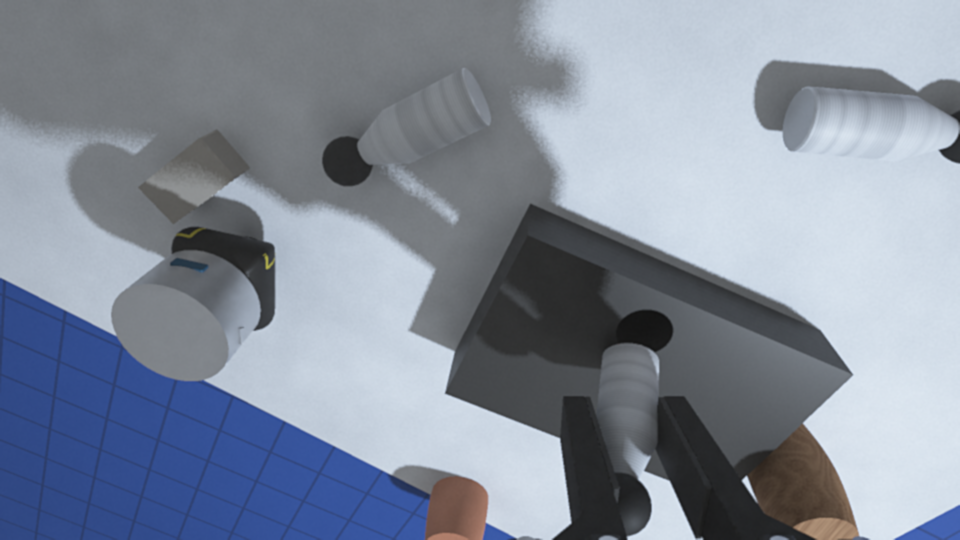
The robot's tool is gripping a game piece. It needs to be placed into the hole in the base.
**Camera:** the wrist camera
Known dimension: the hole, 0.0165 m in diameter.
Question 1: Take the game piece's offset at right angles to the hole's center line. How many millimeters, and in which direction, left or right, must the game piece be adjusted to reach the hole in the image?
6 mm, right
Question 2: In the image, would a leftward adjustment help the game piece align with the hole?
No
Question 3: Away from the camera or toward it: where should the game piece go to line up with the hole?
Toward it
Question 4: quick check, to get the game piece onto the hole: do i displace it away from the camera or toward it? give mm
toward the camera, 7 mm
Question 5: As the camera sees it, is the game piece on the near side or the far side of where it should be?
the far side
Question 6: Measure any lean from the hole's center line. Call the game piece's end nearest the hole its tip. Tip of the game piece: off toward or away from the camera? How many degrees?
Toward, 15°
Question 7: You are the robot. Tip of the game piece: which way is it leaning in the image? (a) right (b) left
a
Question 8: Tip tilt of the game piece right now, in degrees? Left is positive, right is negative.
-13°
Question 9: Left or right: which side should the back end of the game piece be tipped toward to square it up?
Right
